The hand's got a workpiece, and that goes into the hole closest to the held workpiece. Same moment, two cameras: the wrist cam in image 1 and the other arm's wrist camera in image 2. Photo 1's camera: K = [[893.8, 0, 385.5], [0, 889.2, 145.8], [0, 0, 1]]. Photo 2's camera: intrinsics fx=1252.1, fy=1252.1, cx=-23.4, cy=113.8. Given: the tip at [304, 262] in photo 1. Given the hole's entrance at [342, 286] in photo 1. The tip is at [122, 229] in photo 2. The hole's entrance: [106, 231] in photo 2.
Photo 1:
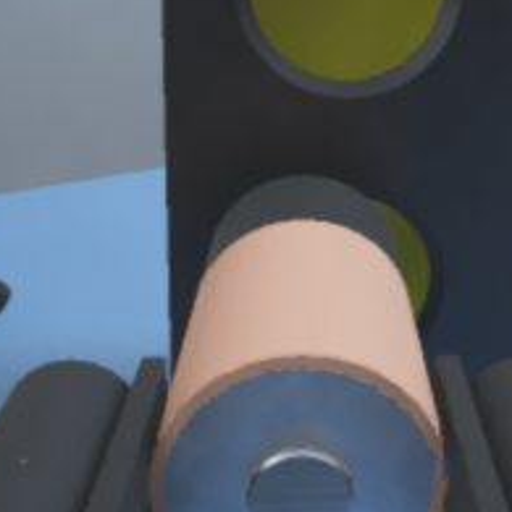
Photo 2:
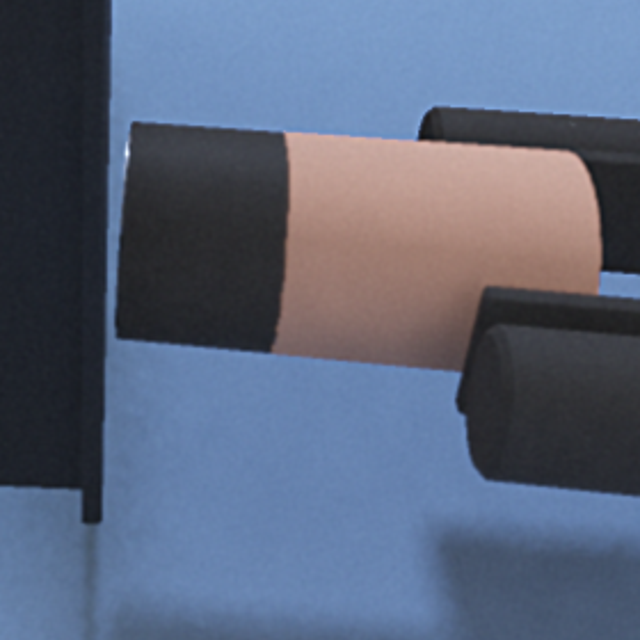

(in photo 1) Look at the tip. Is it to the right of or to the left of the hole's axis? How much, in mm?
left, 4.6 mm
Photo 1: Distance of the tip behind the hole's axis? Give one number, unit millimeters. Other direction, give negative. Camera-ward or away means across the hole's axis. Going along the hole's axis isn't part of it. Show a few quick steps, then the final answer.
Photo 1: tip at [304, 262], hole at [342, 286]
Photo 2: tip at [122, 229], hole at [106, 231]
Let g be the gap along the axis, d the offset away from photo 1's camera, and s the offset to the right in photo 1
s ≈ -4.6 mm
In photo 1 it looks -4.6 mm out along the axis: 0.4 g + 0.91 d + 0.04 s = -4.6
In photo 2 it looks 1.9 mm out along the axis: 1.0 g = 1.9
Solving: g = 1.9 mm, d = -5.7 mm
Answer: -5.7
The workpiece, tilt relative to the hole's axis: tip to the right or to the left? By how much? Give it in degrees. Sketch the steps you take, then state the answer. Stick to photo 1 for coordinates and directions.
Tip at [304, 262]
50 mm back along its center line: [300, 489]
If it were straight, that would be at [340, 474]
The difference has a component of 42.5 px to the left
At about 11.7 px/mm, that's 42.5 / 11.7 = 3.6 mm
Its back end leans asin(3.6 / 50) = 4° that way, so its tip points to the right
Answer: right, 4°
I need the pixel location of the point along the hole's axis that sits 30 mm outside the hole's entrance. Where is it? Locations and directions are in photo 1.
[369, 391]
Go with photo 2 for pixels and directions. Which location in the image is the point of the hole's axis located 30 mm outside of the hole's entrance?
[351, 236]
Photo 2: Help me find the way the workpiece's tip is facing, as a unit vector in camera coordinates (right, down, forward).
[-0.99, -0.07, 0.14]
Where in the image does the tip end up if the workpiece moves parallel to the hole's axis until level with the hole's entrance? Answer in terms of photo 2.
[106, 229]
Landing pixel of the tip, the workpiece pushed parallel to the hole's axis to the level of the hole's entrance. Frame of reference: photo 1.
[303, 258]
